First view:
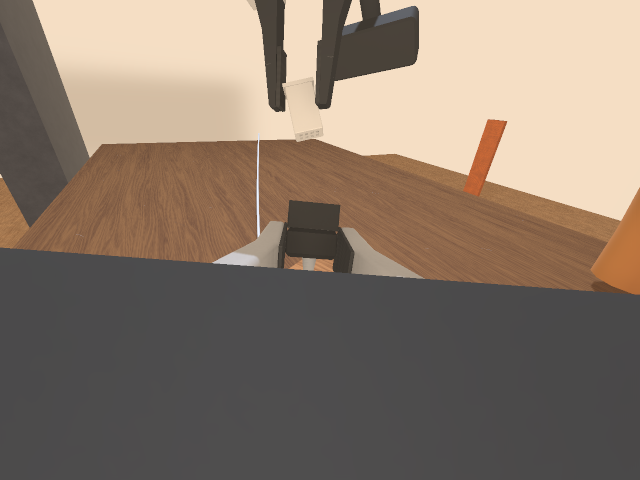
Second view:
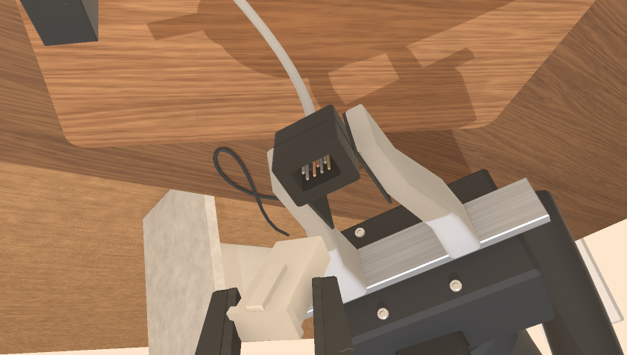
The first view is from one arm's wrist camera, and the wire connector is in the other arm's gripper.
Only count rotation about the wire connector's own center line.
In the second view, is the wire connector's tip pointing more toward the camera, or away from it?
Away
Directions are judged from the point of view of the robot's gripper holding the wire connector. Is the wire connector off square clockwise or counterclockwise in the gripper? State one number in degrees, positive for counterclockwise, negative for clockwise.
12
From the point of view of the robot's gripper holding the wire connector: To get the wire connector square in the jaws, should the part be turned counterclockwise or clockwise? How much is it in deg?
Clockwise, 12 deg
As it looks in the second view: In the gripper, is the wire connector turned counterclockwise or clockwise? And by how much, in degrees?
Counterclockwise, 12 deg
